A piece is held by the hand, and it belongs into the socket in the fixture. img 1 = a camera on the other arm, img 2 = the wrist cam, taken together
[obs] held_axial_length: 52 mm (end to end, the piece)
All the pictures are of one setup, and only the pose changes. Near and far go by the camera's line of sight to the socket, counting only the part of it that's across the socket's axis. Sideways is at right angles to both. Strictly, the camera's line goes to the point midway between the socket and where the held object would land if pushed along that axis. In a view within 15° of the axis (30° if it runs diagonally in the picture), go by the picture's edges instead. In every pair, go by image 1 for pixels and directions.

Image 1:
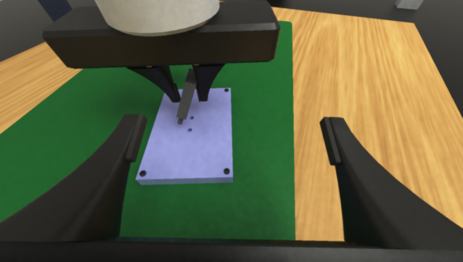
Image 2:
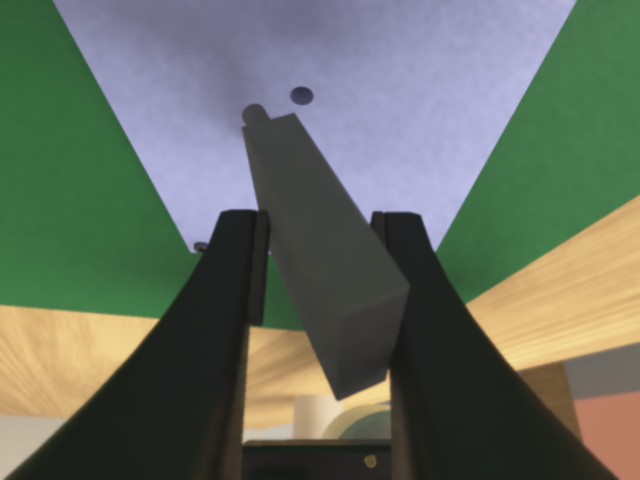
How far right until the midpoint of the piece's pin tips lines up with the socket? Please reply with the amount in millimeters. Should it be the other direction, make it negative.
8
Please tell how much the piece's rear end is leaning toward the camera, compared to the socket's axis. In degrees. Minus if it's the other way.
-1
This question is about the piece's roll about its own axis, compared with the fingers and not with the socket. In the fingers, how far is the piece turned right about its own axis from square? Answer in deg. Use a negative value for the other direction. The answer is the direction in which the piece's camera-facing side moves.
2
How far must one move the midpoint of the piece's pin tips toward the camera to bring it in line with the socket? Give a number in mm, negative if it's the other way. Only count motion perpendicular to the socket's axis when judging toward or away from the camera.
5

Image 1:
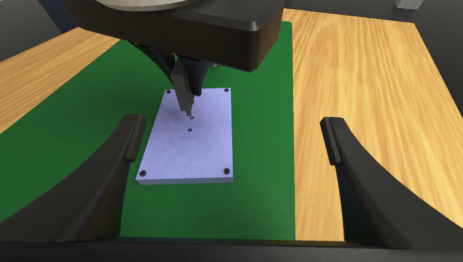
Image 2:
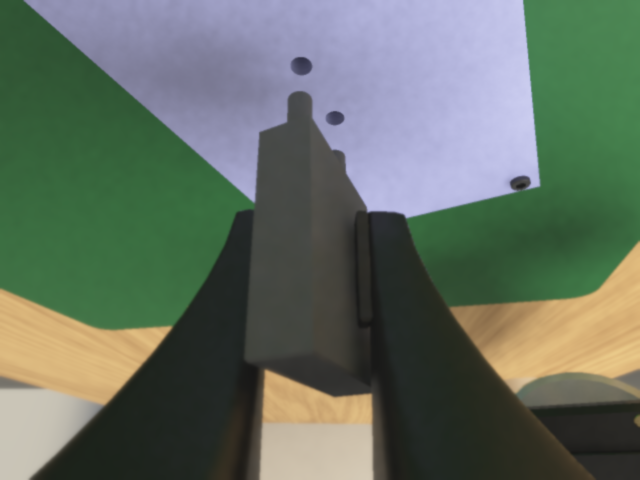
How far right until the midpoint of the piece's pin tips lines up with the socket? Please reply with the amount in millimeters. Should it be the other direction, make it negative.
-5
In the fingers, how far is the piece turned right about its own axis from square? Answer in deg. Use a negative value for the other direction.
24
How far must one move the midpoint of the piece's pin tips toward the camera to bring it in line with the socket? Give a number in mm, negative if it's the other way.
4

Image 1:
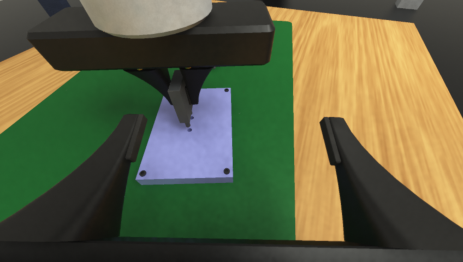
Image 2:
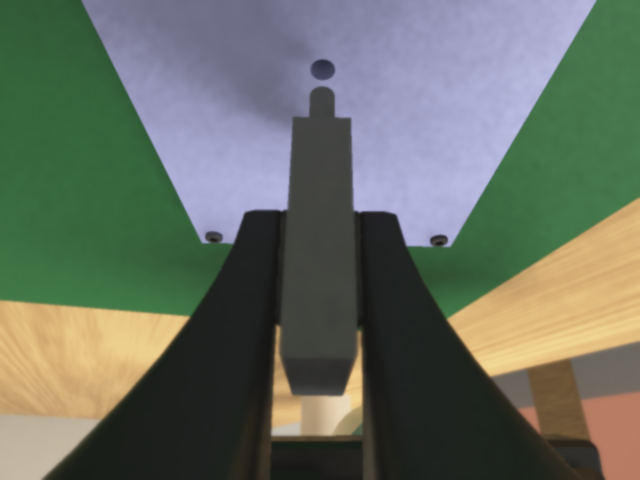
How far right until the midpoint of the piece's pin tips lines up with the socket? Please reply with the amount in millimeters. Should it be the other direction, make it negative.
0
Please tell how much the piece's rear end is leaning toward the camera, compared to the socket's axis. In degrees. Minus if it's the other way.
0
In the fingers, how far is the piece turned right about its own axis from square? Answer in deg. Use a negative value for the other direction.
0
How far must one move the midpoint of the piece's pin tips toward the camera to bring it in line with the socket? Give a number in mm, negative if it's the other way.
0

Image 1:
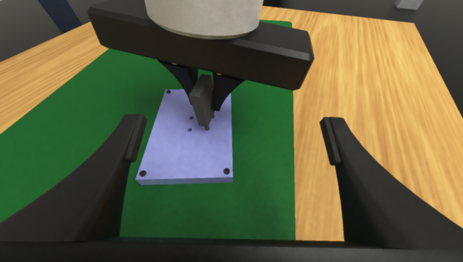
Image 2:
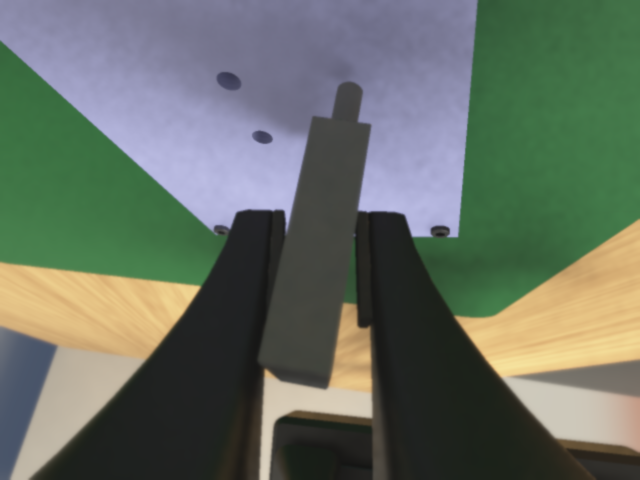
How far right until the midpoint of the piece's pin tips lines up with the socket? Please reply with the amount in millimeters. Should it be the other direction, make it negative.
-21
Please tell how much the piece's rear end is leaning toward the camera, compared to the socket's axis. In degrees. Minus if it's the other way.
-1
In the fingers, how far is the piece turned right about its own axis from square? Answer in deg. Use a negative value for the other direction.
0
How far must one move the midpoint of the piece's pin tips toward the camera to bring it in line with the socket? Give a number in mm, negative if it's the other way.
-8

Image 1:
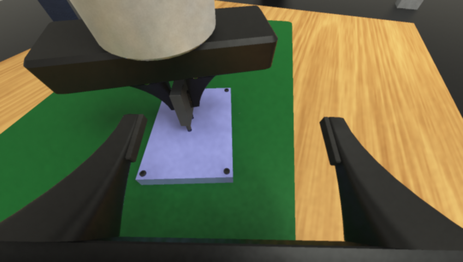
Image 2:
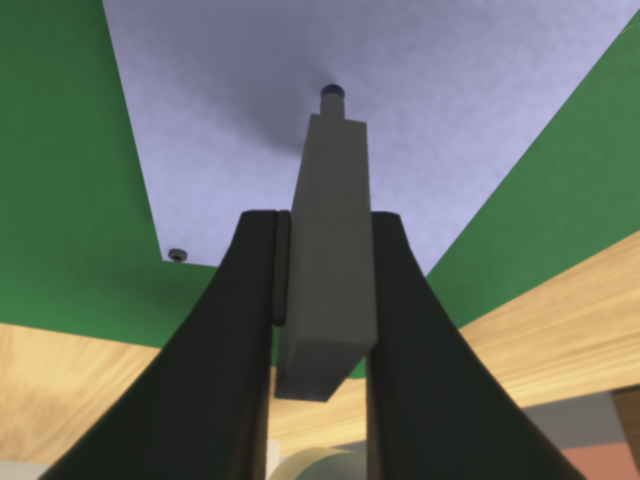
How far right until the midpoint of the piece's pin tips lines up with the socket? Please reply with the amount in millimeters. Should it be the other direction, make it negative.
0
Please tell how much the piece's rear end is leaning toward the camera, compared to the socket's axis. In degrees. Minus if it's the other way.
0
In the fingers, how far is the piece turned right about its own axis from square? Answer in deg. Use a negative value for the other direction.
-10
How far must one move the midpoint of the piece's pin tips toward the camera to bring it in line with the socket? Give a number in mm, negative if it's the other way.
0
